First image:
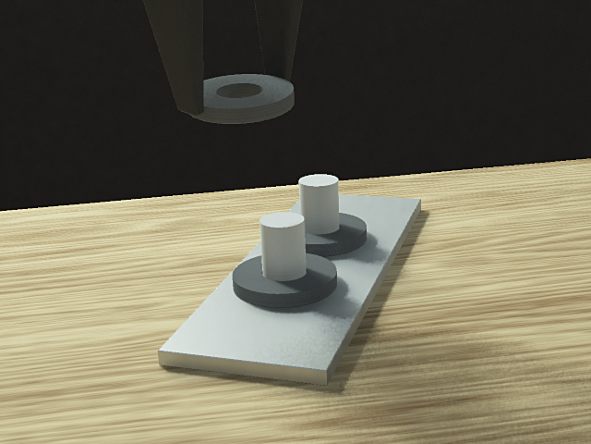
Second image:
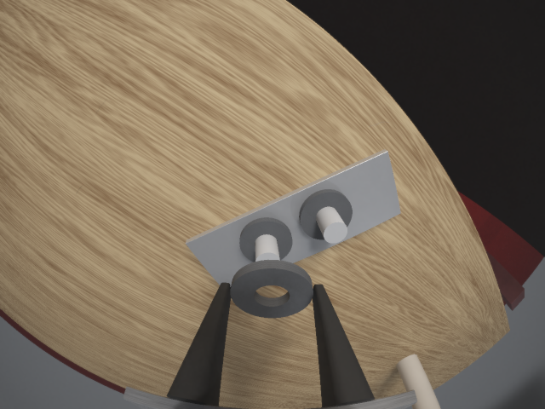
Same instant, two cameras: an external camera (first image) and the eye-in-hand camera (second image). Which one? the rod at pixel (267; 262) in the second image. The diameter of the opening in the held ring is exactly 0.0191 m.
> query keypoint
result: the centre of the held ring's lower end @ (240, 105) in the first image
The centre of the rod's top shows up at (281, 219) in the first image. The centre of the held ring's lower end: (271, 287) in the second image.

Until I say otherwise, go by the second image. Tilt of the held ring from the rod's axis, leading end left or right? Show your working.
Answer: Leading end at (271, 287)
10 mm back along its center line: (271, 302)
If it were straight, that would be at (273, 301)
The difference has a component of 1.7 px left
At about 1.93 px/mm, that's 1.7 / 1.93 = 0.9 mm
Its tail end leans asin(0.9 / 10) = 5° that way, so its leading end points right
Answer: right
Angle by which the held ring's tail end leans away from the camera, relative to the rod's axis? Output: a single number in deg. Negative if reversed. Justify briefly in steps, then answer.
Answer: Leading end at (271, 287)
10 mm back along its center line: (271, 302)
If it were straight, that would be at (273, 301)
The difference has a component of 0.9 px away from the camera
At about 1.21 px/mm, that's 0.9 / 1.21 = 0.7 mm
Its tail end leans asin(0.7 / 10) = 4° that way, so its leading end points toward the camera
Answer: +4
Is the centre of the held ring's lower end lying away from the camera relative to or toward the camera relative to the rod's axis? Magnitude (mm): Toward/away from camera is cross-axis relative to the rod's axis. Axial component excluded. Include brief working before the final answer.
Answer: The second image: leading end at (271, 287), rod at (267, 262)
The first image: leading end at (240, 105), rod at (281, 219)
Let g be the gap along the axis, d the offset away from the second image's camera, and s the offset to the right in the second image
s ≈ 0.9 mm
In the second image it looks 14.3 mm out along the axis: 0.65 g + 0.76 d = 14.3
In the first image it looks 47.4 mm out along the axis: 0.94 g - 0.22 d + 0.26 s = 47.4
Solving: g = 45.5 mm, d = -20.1 mm
Answer: toward, 20.1 mm
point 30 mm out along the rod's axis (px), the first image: (278, 149)
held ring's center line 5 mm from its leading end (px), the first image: (239, 93)
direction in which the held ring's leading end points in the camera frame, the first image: [0.04, 0.89, 0.45]
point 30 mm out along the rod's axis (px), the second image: (270, 291)
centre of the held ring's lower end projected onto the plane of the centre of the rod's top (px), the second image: (267, 240)
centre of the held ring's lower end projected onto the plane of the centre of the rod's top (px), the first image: (247, 210)
